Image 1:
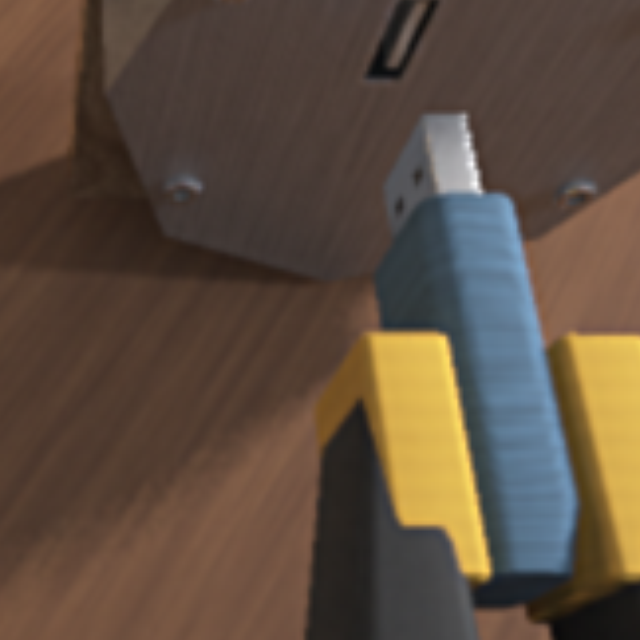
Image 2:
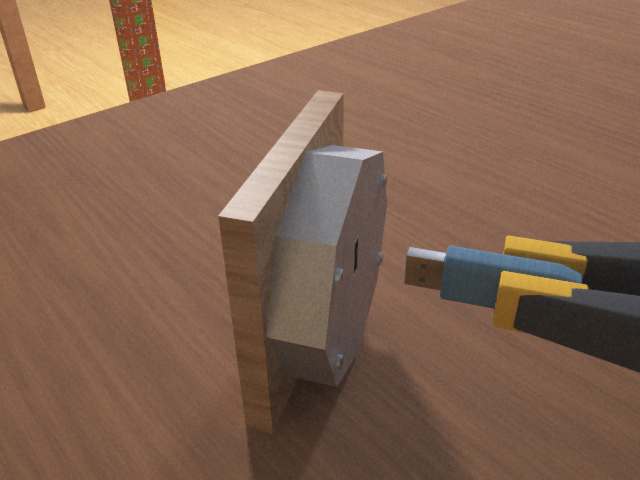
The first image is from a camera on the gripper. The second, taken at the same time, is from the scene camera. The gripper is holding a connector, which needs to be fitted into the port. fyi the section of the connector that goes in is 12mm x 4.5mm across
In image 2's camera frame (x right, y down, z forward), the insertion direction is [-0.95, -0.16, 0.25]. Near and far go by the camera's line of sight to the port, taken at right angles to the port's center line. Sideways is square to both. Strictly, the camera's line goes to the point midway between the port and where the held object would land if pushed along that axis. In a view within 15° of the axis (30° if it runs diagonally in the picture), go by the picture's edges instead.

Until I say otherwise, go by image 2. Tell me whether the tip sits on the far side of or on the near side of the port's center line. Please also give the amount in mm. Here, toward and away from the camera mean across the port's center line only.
0 mm
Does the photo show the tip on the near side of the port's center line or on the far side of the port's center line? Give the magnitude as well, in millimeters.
0 mm
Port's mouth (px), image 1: (399, 40)
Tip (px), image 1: (421, 151)
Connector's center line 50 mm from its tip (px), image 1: (499, 576)
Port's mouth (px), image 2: (355, 256)
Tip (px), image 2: (406, 265)
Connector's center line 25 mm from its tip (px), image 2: (486, 279)
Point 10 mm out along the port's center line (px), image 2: (385, 262)
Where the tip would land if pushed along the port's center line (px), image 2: (355, 256)
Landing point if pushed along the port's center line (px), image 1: (400, 40)
